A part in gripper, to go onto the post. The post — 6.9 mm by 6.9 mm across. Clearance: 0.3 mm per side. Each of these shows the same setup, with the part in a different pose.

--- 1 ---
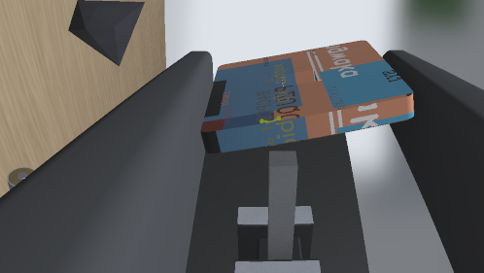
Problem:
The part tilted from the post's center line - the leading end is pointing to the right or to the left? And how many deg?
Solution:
11° right
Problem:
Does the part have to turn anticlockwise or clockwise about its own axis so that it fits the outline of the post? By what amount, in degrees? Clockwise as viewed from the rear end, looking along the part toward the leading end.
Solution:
0°
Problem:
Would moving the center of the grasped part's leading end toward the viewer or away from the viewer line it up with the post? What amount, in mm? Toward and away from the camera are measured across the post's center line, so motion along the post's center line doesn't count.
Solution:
5 mm away

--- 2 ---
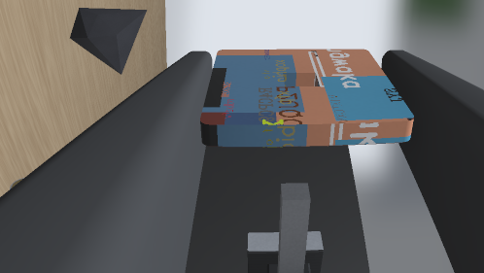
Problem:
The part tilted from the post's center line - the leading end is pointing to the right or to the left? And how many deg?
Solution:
0°
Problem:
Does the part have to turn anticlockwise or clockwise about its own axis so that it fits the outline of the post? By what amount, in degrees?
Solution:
0°
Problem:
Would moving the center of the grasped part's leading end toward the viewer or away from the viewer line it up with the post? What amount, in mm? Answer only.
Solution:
0 mm

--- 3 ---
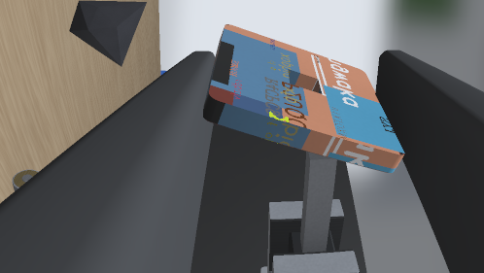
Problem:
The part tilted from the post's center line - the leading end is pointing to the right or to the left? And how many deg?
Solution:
20° left
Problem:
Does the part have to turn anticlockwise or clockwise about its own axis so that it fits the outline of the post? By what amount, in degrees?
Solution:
1° anticlockwise
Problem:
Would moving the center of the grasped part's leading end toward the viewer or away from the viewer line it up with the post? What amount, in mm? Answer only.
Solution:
8 mm away
